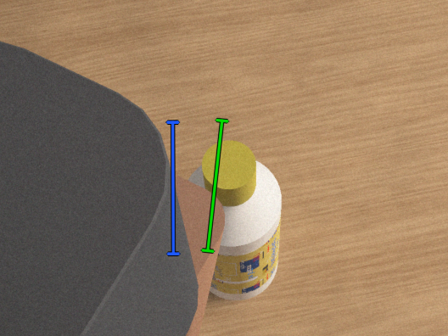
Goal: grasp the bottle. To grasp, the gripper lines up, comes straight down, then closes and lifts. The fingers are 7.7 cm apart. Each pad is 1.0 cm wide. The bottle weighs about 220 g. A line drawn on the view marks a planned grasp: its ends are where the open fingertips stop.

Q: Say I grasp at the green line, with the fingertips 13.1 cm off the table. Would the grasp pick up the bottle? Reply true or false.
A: true
